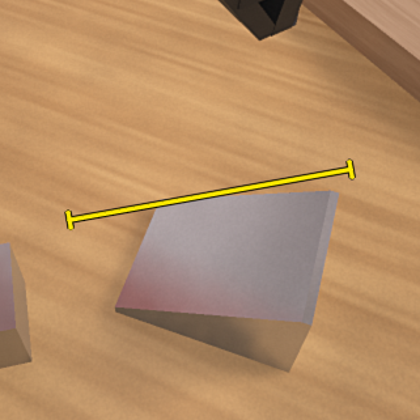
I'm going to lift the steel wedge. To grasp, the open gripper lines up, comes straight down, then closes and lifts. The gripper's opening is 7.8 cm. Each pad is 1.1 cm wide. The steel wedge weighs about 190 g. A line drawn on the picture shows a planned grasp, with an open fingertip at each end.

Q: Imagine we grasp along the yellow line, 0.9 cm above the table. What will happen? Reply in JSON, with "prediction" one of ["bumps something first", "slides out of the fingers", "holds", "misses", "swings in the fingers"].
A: {"prediction": "slides out of the fingers"}
